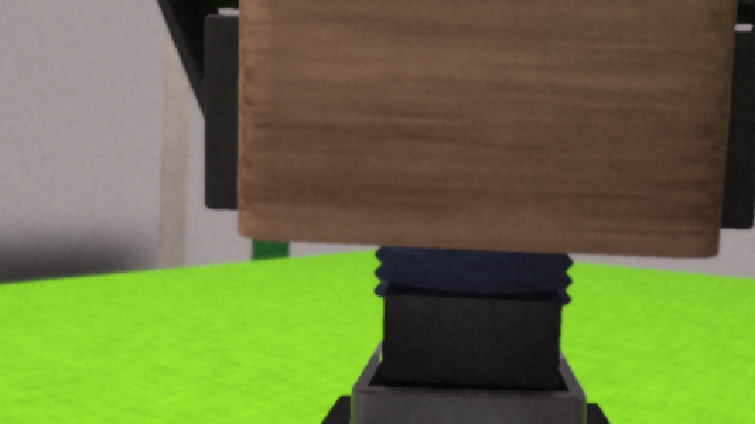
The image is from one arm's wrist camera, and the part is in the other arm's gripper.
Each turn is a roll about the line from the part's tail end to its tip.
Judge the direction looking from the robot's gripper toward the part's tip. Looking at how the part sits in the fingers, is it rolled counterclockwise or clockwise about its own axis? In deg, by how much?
0.0°
